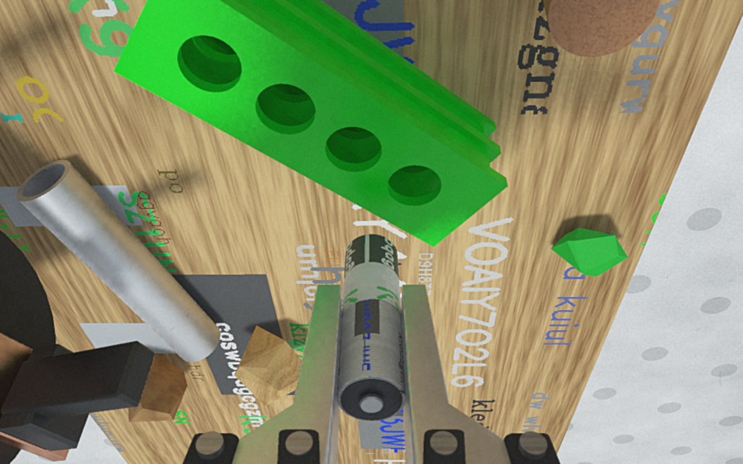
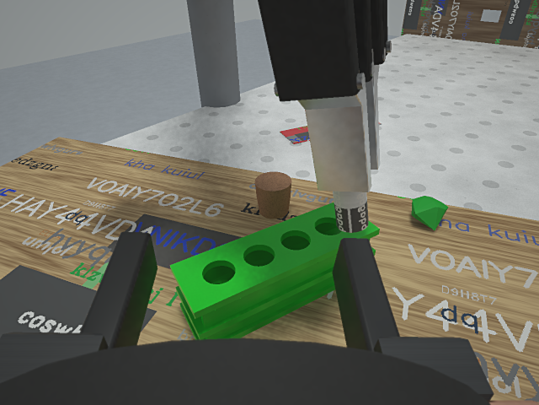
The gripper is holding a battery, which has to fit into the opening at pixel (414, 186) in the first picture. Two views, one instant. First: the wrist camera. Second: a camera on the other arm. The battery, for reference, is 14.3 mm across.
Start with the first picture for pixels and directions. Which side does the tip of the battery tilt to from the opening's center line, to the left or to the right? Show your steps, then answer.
Tip at (371, 254)
50 mm back along its center line: (371, 400)
If it were straight, that would be at (365, 425)
The difference has a component of 7.4 px to the right
At about 4.73 px/mm, that's 7.4 / 4.73 = 1.6 mm
Its back end leans asin(1.6 / 50) = 2° that way, so its tip points to the left
Answer: left
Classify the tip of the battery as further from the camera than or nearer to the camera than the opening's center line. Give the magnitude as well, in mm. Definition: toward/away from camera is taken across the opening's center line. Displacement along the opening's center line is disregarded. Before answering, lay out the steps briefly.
The first picture: tip at (371, 254), opening at (414, 186)
The second picture: tip at (352, 224), opening at (328, 226)
Let g be the gap along the axis, d the offset away from the first picture's camera, and s the offset to the right in the first picture
s ≈ -11.7 mm
In the first picture it looks 18.2 mm out along the axis: 0.66 g + 0.75 d + 0.04 s = 18.2
In the second picture it looks 1.8 mm out along the axis: 0.79 g - 0.12 d + 0.61 s = 1.8
Solving: g = 13.3 mm, d = 13.2 mm
Answer: further, 13.2 mm
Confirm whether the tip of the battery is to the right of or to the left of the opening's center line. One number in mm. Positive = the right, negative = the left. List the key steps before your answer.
Tip at (371, 254), opening at (414, 186)
Gap along the axis ≈ 13.4 mm
Pushed straight in, it lands at (372, 220)
Its miss has a component of 41.4 px to the left
Scale that way ≈ 3.55 px/mm
Offset = 41.4 / 3.55 = 11.7 mm
Answer: -11.7
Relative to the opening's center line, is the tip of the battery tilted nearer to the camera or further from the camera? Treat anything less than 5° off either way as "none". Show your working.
Tip at (371, 254)
50 mm back along its center line: (371, 400)
If it were straight, that would be at (365, 425)
The difference has a component of 21.1 px nearer to the camera
At about 2.28 px/mm, that's 21.1 / 2.28 = 9.3 mm
Its back end leans asin(9.3 / 50) = 11° that way, so its tip points further from the camera
Answer: further
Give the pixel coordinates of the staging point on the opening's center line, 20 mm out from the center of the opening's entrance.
(416, 239)
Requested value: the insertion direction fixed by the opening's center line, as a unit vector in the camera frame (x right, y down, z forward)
[0.03, -0.72, 0.70]
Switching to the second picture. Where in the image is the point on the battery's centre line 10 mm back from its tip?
(350, 205)
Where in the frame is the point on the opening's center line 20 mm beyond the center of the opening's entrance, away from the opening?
(331, 193)
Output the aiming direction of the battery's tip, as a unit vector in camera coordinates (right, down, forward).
[0.19, 0.86, 0.48]
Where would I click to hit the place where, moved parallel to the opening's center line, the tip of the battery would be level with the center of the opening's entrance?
(349, 246)
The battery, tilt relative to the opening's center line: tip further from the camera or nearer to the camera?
nearer
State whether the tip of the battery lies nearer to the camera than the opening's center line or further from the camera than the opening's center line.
nearer
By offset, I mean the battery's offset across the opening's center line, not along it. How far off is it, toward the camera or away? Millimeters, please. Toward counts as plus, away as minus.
+13.7 mm
